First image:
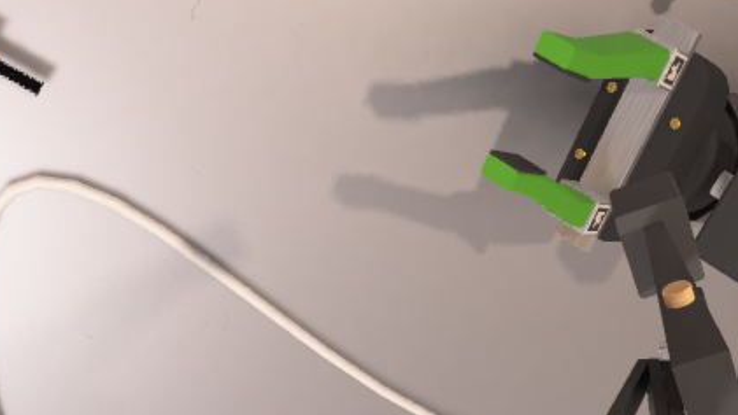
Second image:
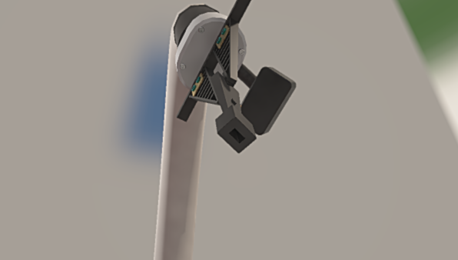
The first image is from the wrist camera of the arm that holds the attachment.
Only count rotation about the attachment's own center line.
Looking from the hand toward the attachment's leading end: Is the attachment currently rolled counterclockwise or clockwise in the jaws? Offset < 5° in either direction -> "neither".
Counterclockwise

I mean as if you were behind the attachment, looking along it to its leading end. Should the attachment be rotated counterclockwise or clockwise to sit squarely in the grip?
Clockwise
